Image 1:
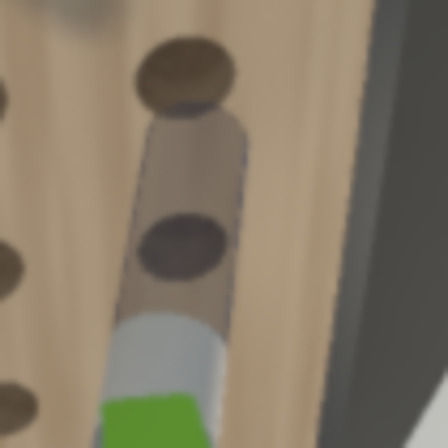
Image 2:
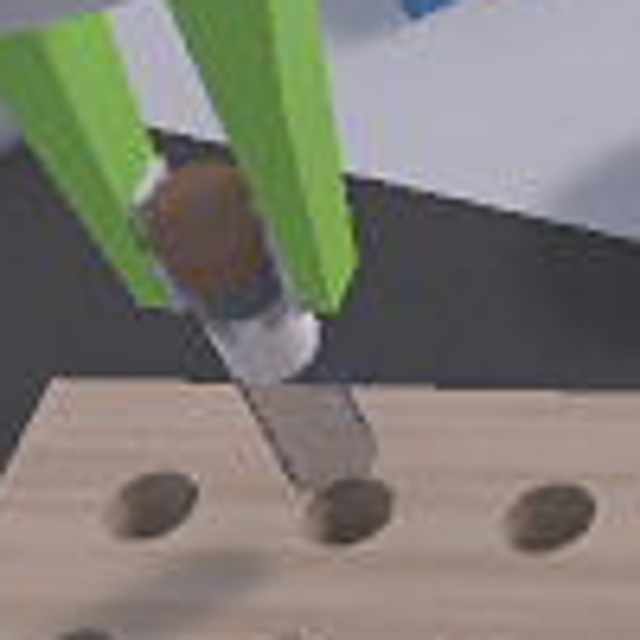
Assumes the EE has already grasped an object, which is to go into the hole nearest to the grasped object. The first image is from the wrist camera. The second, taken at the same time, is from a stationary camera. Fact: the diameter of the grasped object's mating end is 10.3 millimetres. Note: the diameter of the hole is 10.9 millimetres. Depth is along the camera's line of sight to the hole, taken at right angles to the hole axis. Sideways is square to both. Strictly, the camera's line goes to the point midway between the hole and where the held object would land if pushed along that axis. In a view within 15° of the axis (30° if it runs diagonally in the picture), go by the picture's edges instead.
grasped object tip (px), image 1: (198, 135)
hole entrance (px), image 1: (185, 78)
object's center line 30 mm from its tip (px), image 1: (165, 369)
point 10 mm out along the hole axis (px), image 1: (203, 131)
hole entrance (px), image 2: (348, 512)
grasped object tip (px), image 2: (331, 457)
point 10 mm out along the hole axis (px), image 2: (324, 451)
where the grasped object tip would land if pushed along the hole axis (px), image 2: (353, 514)
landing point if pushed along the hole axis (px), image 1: (181, 84)

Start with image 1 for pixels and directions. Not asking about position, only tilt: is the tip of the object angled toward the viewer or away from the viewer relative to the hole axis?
toward

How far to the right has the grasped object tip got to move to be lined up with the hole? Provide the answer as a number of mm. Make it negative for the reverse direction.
0.6

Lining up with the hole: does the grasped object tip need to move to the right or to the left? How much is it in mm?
right, 0.6 mm

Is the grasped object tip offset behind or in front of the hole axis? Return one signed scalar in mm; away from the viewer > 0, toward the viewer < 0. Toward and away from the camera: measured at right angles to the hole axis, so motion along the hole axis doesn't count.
0.6

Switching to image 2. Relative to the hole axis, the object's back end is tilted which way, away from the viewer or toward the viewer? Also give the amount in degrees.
toward, 17°
